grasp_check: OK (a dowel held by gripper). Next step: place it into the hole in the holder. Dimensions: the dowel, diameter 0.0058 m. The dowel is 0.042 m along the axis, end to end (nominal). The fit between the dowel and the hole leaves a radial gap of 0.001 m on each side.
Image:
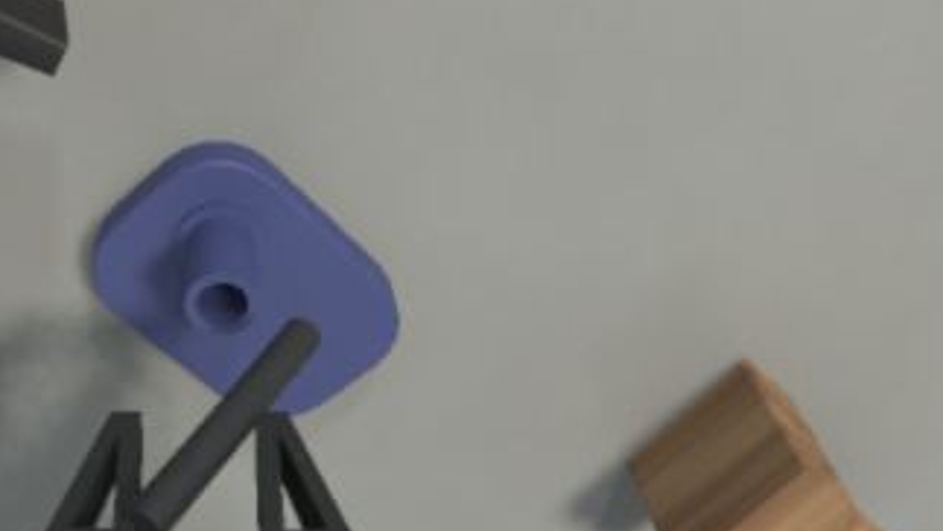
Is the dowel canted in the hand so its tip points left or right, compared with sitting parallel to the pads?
right
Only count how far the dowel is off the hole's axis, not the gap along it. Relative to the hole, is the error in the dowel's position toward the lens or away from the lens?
Away from the lens
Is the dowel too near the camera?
No
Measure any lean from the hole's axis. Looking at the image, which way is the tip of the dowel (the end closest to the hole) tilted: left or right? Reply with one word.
right
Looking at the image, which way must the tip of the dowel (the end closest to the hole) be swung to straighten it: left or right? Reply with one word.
left
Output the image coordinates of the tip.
(302, 335)
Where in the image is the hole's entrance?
(222, 304)
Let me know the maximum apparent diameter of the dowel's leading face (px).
40
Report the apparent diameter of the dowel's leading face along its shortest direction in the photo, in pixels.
29
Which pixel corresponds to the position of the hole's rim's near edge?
(219, 282)
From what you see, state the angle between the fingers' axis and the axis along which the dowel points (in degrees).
31
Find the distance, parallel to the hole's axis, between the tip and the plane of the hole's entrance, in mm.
6.5 mm
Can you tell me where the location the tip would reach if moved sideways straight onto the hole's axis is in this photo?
(222, 330)
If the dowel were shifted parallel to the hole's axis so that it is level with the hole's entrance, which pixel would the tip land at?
(299, 308)
